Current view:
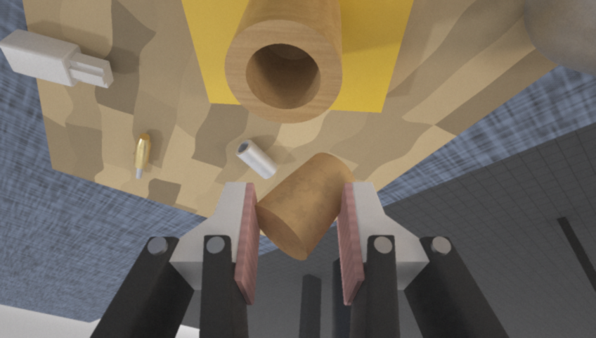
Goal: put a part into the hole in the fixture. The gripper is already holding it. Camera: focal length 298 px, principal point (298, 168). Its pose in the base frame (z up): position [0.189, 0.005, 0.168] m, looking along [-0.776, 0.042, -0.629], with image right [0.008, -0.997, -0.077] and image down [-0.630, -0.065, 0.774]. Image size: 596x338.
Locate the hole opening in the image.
(283, 79)
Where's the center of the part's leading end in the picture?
(333, 174)
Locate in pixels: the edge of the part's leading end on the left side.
(311, 161)
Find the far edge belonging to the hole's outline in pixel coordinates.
(283, 109)
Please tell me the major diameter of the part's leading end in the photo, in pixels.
54 px
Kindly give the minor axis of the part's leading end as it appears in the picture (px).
29 px
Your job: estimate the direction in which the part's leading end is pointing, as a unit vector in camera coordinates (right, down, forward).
[0.63, -0.61, 0.48]
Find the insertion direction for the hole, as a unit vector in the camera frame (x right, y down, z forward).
[0.08, -0.77, 0.63]
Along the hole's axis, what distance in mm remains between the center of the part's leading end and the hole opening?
9 mm
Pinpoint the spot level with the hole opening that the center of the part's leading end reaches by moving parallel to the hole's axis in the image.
(333, 155)
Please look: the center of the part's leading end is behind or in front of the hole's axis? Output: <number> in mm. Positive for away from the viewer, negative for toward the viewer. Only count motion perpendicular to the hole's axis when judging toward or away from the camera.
33
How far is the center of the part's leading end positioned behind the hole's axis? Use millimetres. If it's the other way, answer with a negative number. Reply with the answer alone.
33
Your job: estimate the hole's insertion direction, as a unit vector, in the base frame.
[0.00, 0.00, -1.00]
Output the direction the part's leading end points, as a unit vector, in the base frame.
[0.01, -0.57, -0.82]
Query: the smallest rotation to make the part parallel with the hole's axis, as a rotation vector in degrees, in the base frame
[35, 1, 0]
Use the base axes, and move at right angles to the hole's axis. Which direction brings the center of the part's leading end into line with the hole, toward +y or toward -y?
+y
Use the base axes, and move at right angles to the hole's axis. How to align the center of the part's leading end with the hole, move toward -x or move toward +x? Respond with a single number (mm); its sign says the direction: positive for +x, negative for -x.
33
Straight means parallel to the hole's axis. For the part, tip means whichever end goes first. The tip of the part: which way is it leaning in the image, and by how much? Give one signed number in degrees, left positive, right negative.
-35°
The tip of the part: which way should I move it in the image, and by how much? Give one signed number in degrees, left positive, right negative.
35°
